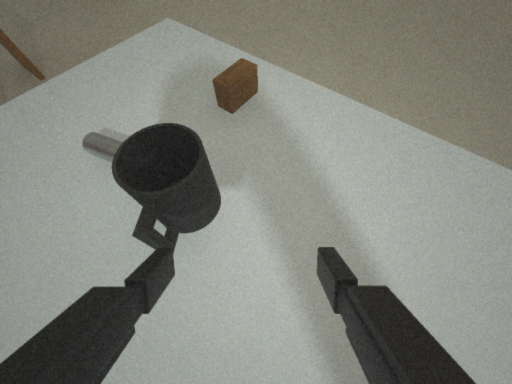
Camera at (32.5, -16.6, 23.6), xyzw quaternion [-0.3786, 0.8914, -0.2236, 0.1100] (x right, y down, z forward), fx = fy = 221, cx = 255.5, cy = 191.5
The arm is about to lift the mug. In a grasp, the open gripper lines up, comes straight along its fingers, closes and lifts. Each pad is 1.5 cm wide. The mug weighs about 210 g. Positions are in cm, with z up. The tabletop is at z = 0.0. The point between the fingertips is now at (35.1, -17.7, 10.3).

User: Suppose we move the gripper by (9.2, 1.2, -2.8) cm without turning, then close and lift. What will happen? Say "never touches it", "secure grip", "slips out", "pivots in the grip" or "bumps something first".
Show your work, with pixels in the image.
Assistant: Open fingertips: (113, 197) and (213, 195)
Their height above the table: 7.5 cm
Way in: clear.
The fingers overlap it by 1.6 cm from their tips.
Width at the pads: 5.2 cm
Once gripped, the pads press on it head-on.
Weight: about 210 g
Center of mass: (177, 191)
The pads can hold that.
Answer: secure grip
